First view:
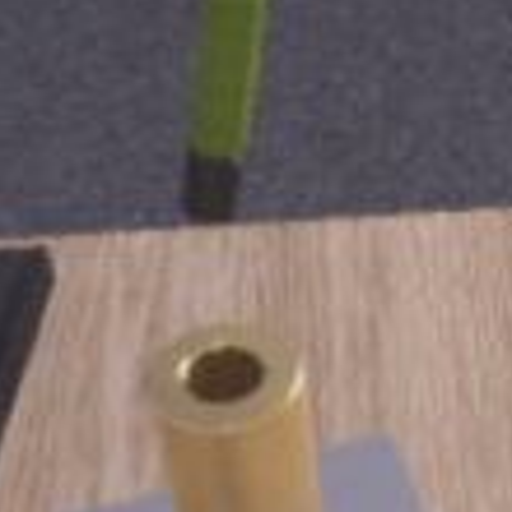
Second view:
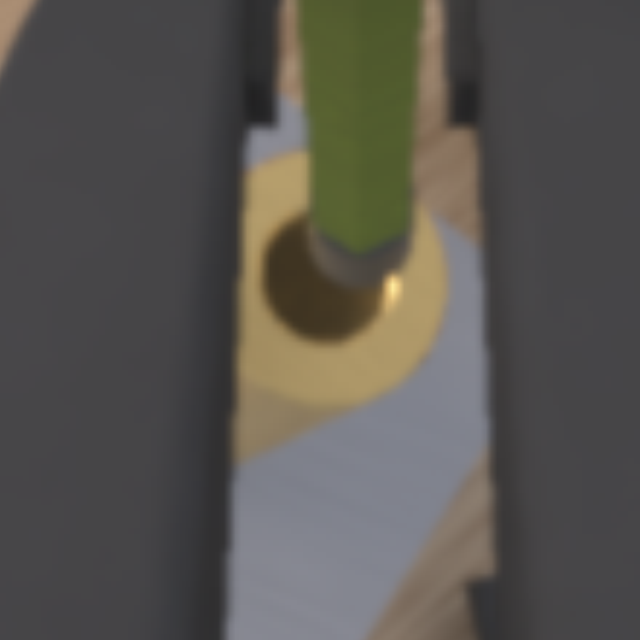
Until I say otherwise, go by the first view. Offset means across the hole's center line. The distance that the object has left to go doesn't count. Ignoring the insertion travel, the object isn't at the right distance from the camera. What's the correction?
Bring it closer to the camera.
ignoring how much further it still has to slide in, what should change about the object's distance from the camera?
make it closer
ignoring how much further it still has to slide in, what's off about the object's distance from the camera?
it's too far
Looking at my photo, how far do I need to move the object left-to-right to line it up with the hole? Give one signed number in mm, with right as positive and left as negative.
-1.9 mm
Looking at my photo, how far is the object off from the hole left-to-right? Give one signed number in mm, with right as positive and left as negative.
+1.9 mm
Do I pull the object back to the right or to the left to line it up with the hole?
left
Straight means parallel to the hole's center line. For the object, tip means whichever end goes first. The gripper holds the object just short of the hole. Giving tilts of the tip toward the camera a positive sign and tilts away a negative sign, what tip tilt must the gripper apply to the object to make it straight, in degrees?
-8°
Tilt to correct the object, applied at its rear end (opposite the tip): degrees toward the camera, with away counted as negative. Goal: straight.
8°
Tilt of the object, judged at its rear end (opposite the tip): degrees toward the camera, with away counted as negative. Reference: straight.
-8°
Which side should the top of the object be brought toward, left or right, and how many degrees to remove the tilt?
Left, 14°
